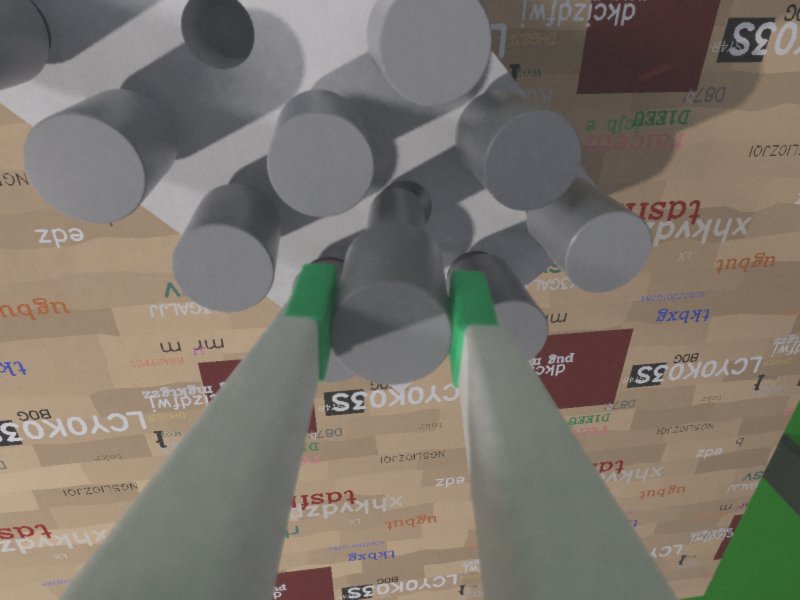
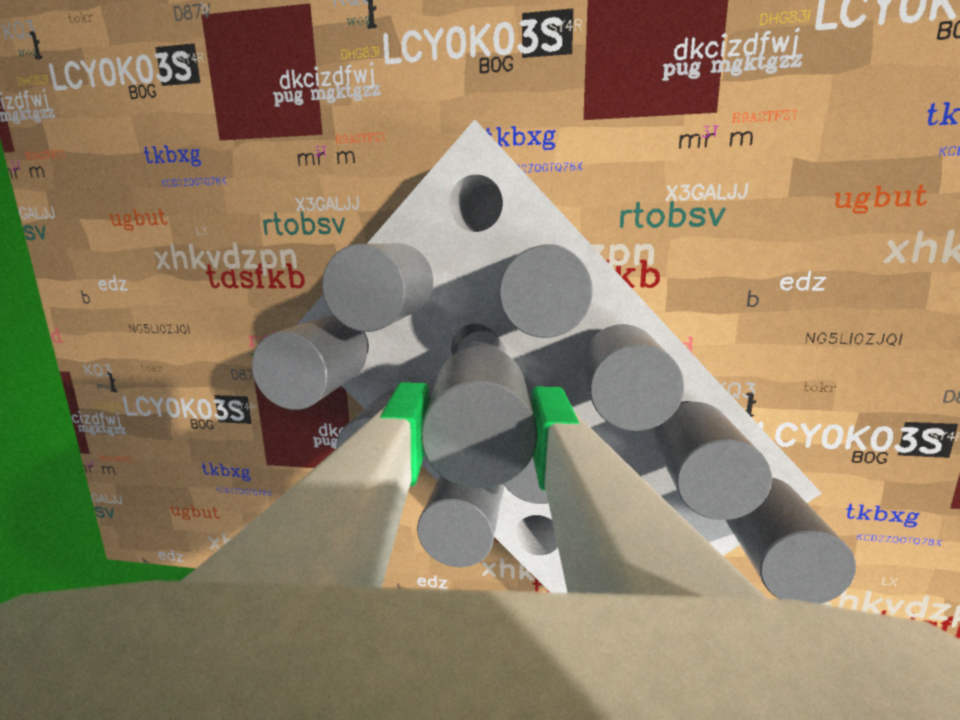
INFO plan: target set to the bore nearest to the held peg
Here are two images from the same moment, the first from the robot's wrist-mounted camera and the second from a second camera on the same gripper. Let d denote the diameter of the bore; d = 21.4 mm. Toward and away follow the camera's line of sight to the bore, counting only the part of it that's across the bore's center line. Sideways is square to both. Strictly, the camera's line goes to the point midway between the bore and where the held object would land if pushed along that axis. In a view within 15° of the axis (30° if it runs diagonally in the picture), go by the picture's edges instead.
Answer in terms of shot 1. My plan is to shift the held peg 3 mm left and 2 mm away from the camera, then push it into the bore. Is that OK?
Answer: Not yet. That move goes the wrong way. Tilt the held peg's tail end 8° right and 4° away from the camera, pivoting on its tip. Move the held peg 3 mm right and 2 mm away from the camera. Then guide it straight in.
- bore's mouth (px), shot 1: (403, 208)
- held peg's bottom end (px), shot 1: (396, 214)
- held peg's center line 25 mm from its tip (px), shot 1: (395, 242)
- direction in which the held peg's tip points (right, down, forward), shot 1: [0.01, -0.49, 0.87]
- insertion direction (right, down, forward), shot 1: [-0.14, -0.50, 0.86]
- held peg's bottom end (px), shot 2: (481, 355)
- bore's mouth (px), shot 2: (475, 348)
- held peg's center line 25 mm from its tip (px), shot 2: (481, 373)
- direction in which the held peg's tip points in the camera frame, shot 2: [0.01, -0.26, 0.97]
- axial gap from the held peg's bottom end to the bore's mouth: 8 mm
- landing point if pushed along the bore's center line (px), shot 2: (484, 350)
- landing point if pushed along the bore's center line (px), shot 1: (393, 207)
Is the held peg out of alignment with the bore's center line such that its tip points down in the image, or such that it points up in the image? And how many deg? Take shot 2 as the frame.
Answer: 1° up
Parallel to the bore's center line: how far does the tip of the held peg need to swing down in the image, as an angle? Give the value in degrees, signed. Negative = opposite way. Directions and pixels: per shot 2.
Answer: 1
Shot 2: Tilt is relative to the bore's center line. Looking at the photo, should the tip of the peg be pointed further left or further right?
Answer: It should be pointed further right.
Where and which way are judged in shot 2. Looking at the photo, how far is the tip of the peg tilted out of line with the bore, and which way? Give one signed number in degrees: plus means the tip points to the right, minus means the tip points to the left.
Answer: -8°
